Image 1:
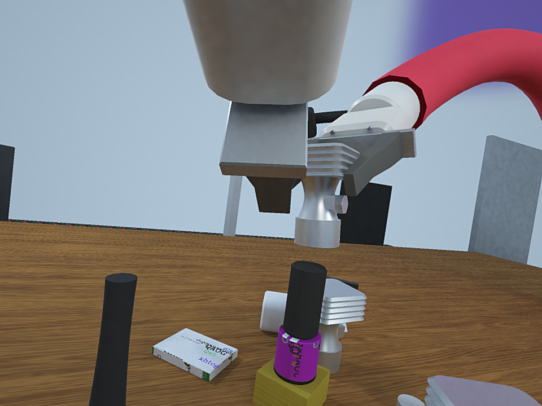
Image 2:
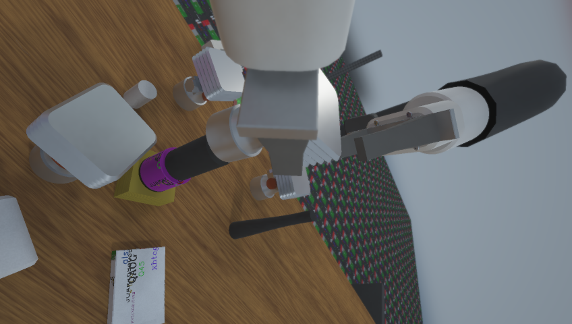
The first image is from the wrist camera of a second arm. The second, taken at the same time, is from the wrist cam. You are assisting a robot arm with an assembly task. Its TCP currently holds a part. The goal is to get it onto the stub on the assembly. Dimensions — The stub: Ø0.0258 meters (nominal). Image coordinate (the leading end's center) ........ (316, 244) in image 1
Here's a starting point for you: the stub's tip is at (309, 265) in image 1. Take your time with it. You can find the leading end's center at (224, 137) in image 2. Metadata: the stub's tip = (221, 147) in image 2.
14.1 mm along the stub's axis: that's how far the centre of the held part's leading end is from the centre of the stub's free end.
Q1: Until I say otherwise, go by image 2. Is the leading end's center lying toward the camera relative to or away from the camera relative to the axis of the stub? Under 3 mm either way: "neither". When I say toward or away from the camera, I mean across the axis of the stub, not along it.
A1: Toward

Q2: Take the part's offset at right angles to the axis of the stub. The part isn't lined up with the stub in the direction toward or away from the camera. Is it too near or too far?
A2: Too near

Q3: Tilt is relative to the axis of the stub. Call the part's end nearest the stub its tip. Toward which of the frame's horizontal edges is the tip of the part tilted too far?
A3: Toward the top edge

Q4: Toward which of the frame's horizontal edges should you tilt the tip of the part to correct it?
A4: Toward the bottom edge

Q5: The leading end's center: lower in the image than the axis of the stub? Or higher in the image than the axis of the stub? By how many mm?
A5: Higher, 5.5 mm

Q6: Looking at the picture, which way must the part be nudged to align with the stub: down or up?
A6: Down
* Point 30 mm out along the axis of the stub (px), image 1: (315, 224)
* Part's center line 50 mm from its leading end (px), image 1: (320, 177)
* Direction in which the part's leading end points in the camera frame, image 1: [-0.05, 1.00, 0.03]
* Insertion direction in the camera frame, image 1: [-0.13, 0.99, 0.04]
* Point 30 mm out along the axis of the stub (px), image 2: (254, 134)
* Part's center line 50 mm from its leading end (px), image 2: (290, 117)
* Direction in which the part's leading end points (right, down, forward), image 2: [-0.85, 0.18, 0.49]
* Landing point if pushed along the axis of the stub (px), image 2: (210, 143)
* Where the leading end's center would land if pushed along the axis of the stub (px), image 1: (313, 262)
